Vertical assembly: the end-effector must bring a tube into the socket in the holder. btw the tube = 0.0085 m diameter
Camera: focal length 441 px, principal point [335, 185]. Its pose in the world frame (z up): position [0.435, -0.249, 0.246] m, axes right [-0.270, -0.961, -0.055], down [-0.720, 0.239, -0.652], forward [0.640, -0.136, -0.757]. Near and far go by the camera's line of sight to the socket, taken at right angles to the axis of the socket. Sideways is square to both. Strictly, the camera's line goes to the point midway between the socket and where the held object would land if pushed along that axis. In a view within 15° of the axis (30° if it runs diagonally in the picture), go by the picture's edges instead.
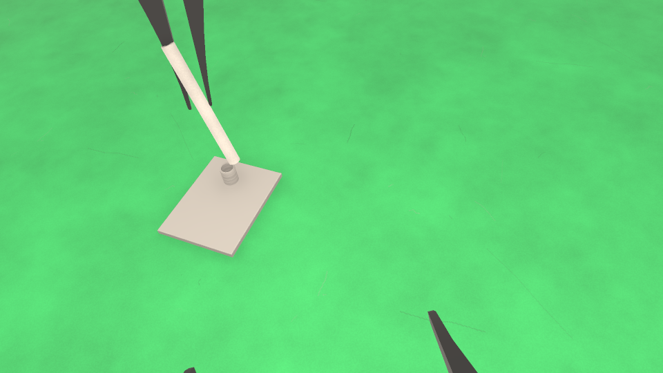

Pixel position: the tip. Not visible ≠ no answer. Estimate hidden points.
[234, 161]
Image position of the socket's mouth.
[227, 167]
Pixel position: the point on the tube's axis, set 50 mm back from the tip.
[201, 102]
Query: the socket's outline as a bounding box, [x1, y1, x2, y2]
[220, 163, 233, 172]
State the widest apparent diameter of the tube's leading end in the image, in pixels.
12 px
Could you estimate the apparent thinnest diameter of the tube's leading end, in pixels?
6 px
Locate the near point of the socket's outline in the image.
[228, 171]
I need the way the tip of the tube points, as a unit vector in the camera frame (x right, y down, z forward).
[0.30, 0.74, 0.61]
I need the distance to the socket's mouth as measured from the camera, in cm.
32.9 cm
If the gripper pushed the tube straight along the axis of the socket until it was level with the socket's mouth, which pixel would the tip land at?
[235, 162]
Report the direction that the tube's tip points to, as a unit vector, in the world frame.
[-0.22, -0.20, -0.95]
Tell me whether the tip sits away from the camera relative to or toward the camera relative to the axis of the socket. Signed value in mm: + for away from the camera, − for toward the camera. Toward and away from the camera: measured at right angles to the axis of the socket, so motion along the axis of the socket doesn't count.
2.7
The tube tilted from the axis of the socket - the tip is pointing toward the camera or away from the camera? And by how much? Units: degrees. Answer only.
Toward, 14°
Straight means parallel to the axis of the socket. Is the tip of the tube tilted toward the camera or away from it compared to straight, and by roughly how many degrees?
Toward the camera, 14°
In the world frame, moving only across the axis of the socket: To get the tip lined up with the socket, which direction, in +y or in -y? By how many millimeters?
+y, 6.2 mm
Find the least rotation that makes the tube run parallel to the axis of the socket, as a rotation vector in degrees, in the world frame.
[12, -13, 0]
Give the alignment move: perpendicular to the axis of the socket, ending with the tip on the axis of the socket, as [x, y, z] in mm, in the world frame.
[-3.4, 6.2, 0.0]
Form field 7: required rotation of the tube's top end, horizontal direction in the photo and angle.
Right, 10°
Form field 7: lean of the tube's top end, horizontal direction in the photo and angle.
Left, 10°
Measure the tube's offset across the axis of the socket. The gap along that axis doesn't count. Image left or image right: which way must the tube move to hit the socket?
Image left
